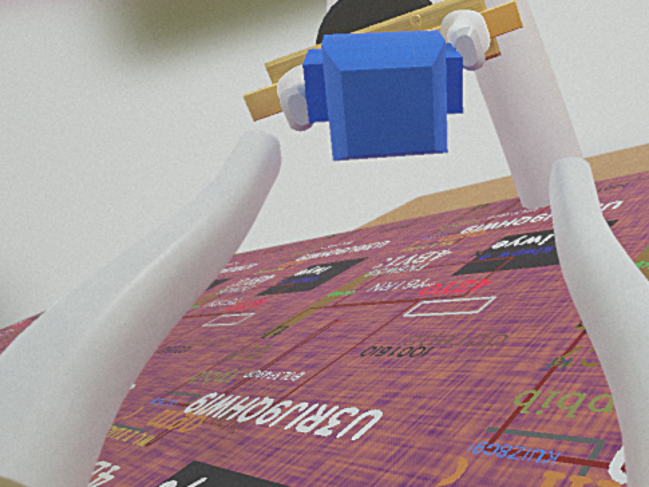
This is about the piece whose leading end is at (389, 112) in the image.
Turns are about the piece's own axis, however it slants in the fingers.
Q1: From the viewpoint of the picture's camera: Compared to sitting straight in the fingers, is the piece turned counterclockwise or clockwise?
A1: clockwise
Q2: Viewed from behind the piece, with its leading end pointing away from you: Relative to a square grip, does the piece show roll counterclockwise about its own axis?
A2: yes
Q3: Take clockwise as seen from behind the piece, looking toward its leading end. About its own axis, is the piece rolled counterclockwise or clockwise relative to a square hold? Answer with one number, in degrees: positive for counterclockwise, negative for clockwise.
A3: +17
